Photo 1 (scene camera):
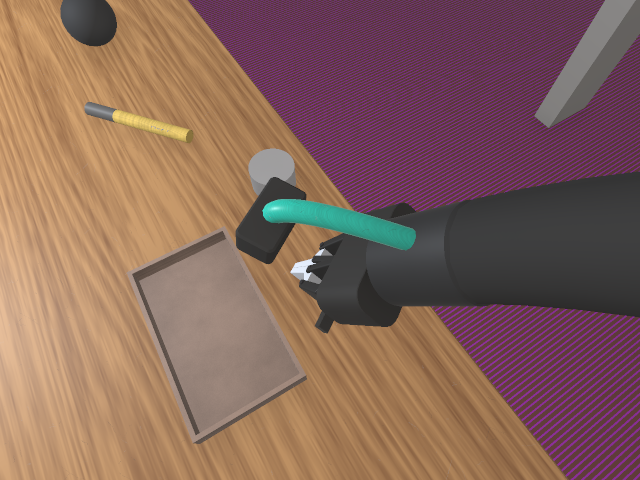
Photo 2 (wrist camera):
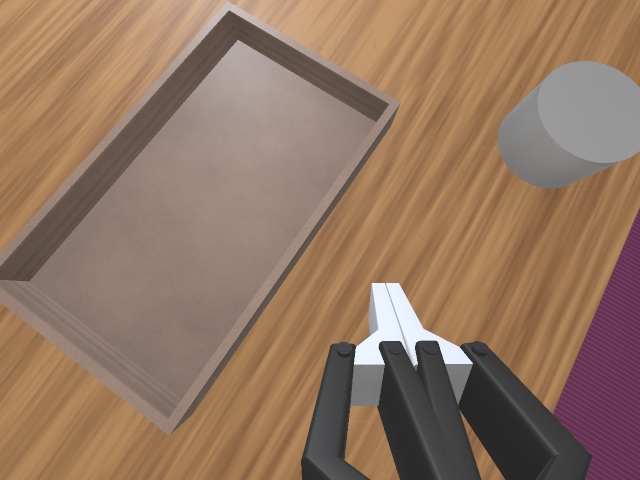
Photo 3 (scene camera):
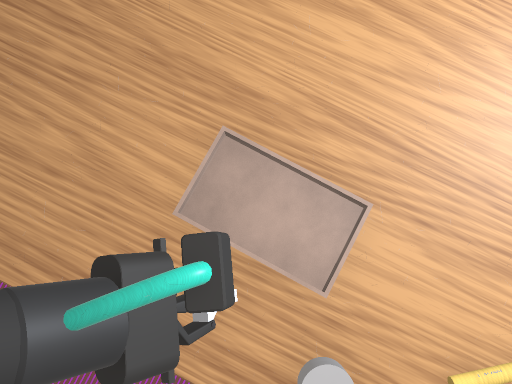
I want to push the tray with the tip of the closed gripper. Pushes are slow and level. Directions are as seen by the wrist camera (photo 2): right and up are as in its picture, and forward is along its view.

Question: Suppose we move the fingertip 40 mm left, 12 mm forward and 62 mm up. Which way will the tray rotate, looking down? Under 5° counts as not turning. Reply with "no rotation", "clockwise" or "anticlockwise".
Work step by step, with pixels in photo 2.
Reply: The push goes from [383, 301] to [291, 163].
In photo 2, it goes mostly up.
The center of mass is at [214, 196]. Projected to the push's height, it's at [207, 190].
The push's line passes right of the center of mass.
Pushing up, right of the center of mass, turns it counterclockwise.
Answer: anticlockwise
